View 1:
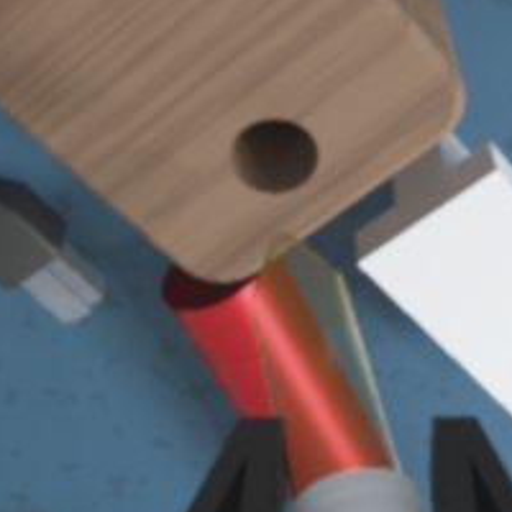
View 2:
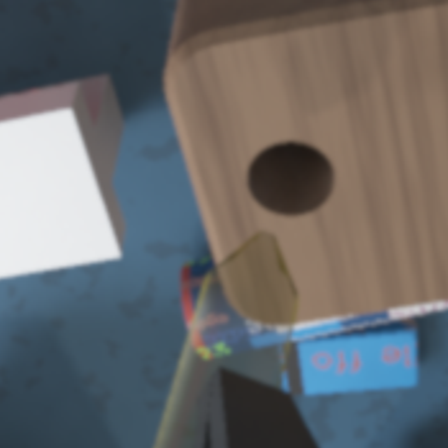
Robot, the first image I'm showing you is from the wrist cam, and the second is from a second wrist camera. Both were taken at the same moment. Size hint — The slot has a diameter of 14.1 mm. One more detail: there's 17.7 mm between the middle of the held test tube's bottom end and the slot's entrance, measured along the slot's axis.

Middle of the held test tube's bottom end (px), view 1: [283, 241]
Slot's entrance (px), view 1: [274, 156]
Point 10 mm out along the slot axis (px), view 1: [274, 191]
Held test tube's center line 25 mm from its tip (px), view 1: [314, 362]
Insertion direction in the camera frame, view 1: [-0.06, -0.63, 0.78]
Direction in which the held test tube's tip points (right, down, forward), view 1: [-0.21, -0.68, 0.70]
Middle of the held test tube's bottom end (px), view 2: [265, 239]
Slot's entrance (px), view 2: [290, 179]
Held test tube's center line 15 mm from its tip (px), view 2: [247, 309]
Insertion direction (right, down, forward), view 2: [0.06, -0.63, 0.78]
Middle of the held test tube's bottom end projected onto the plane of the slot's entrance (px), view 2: [266, 175]
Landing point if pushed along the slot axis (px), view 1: [282, 176]
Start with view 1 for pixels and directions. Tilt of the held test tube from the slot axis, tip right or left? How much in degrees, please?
9° left
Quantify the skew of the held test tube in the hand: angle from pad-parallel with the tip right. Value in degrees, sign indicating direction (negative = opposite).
-12
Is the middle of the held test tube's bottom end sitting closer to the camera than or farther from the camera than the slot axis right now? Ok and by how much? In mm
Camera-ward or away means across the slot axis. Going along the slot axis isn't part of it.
4 mm farther
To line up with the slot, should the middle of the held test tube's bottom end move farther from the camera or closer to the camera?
Closer
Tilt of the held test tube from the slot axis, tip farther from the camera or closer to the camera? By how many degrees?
5° closer
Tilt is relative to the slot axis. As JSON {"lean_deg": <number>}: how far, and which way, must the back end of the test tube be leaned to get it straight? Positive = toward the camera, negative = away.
{"lean_deg": 5}
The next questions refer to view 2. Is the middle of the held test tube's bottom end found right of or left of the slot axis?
Left
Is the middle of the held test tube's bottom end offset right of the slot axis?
No
